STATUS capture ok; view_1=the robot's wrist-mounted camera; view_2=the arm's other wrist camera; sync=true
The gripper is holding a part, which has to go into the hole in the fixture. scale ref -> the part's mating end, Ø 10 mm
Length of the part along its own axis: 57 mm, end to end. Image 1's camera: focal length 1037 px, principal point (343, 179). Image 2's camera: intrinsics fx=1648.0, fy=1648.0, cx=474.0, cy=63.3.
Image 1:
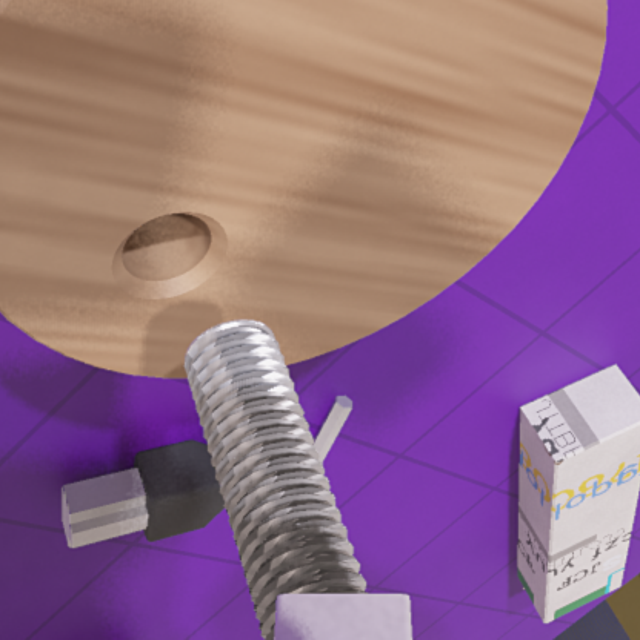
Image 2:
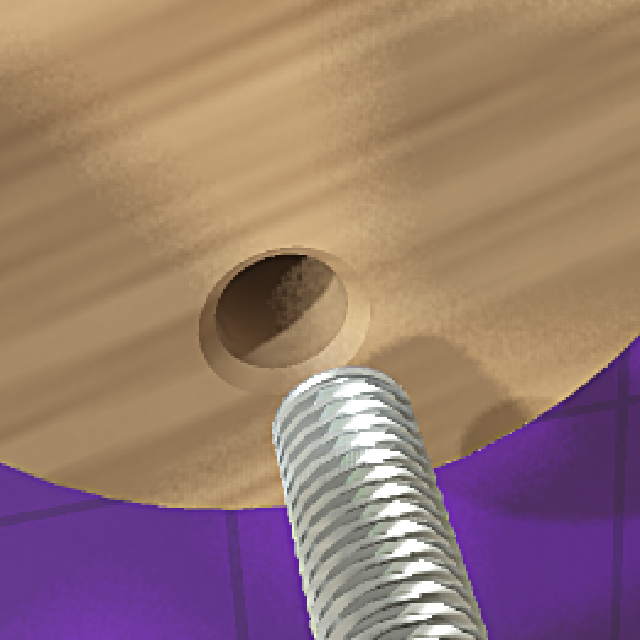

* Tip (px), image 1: (229, 348)
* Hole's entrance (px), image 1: (170, 256)
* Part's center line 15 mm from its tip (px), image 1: (269, 470)
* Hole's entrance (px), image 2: (285, 322)
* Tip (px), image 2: (341, 418)
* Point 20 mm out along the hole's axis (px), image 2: (339, 486)
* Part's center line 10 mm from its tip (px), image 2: (368, 520)
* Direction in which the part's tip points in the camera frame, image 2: [-0.24, -0.47, 0.85]
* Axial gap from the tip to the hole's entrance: 14.9 mm
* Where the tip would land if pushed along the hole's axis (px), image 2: (301, 303)
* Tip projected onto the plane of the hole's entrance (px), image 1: (188, 251)

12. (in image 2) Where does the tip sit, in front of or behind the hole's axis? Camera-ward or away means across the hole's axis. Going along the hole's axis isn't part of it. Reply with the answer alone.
In front

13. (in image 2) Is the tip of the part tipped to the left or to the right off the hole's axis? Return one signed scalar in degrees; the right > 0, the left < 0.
2.9

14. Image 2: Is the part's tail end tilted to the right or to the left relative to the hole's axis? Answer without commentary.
Left

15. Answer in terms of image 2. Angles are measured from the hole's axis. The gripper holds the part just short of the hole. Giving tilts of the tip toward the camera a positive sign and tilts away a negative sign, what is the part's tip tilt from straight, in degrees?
+2.8°

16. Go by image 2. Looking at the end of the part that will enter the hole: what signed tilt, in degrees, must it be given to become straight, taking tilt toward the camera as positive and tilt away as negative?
-2.8°

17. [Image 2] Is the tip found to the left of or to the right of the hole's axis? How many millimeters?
1.6 mm right

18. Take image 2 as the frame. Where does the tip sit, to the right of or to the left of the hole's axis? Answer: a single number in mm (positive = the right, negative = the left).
1.6

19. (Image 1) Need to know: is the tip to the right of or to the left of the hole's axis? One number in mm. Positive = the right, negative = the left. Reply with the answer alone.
2.0
